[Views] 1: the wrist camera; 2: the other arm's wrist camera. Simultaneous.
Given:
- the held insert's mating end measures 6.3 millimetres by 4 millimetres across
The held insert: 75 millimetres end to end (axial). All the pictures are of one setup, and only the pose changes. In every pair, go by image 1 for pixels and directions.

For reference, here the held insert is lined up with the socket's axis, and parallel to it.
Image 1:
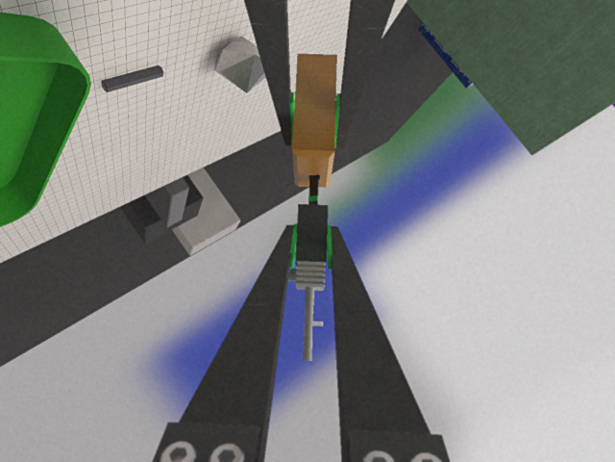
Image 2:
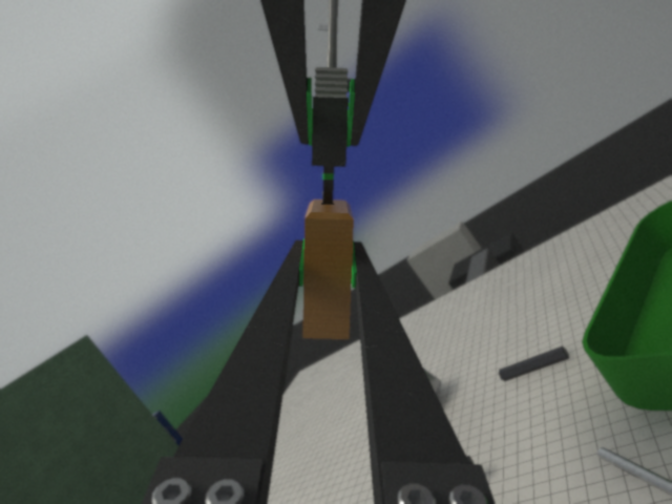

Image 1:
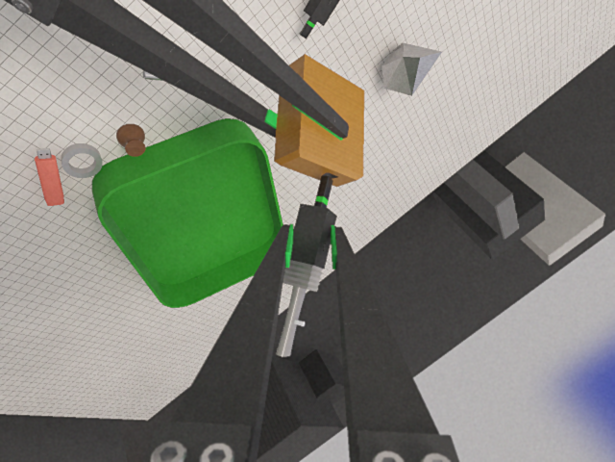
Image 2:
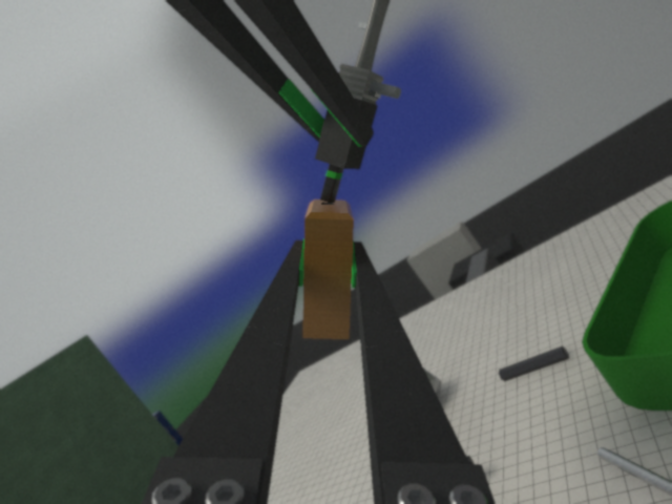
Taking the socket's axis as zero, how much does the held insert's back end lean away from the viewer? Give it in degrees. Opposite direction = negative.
7

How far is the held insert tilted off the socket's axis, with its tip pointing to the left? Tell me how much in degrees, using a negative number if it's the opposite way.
-12

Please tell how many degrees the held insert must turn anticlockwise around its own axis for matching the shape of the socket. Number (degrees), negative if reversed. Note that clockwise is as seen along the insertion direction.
29
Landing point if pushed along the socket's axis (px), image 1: (327, 175)

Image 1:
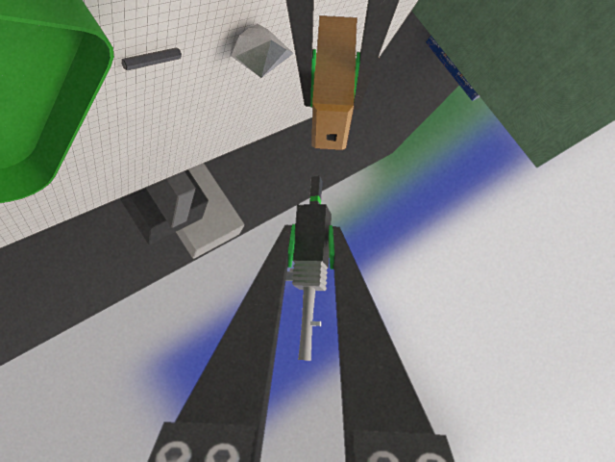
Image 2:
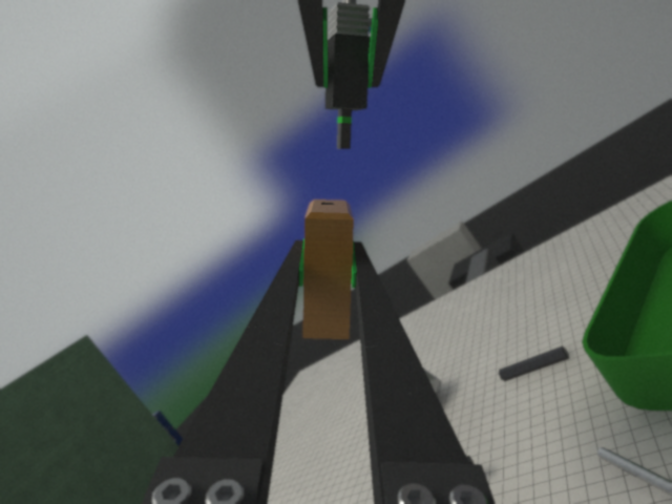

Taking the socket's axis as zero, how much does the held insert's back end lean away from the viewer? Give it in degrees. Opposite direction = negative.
0

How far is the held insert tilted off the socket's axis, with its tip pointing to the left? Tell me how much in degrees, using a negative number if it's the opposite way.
0
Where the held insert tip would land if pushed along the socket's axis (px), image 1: (319, 136)

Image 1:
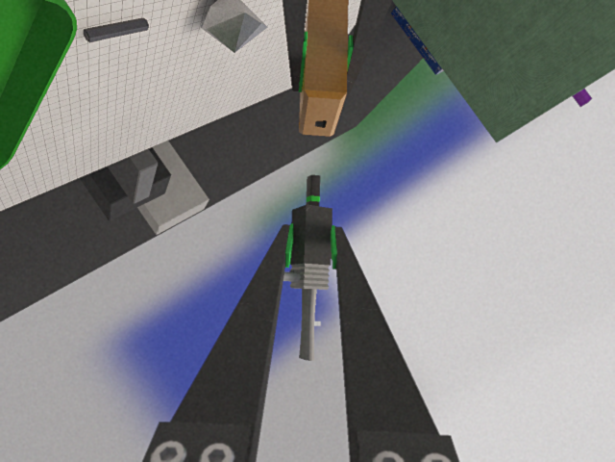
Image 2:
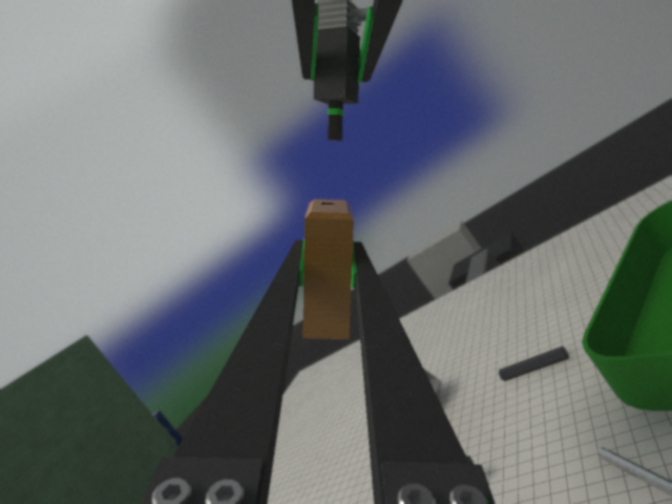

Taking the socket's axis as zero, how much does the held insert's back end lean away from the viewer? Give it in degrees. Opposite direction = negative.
4

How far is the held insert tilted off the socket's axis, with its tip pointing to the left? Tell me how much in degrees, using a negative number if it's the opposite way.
0
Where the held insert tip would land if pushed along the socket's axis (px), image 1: (315, 126)

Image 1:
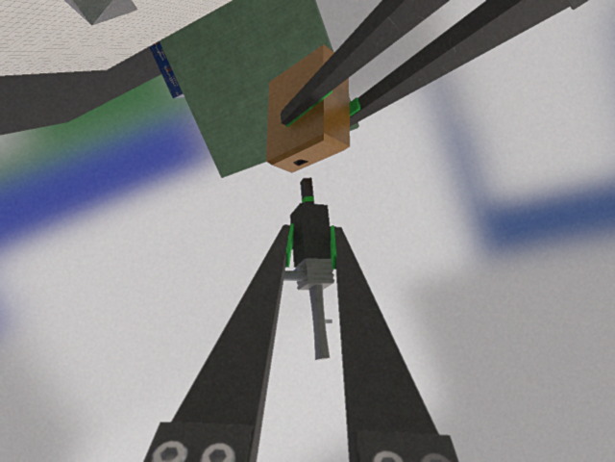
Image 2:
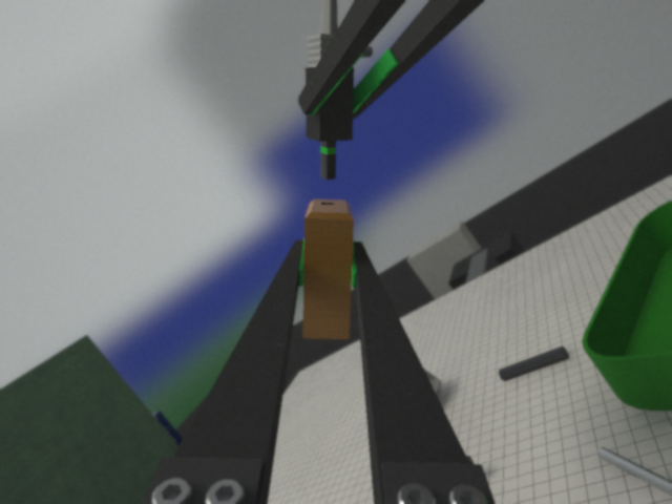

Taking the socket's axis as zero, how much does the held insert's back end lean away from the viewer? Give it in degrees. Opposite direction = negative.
-4

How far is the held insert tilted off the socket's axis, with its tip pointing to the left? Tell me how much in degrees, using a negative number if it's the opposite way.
5

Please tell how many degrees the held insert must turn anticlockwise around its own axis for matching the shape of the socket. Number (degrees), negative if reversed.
-23
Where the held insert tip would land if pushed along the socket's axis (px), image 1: (305, 159)
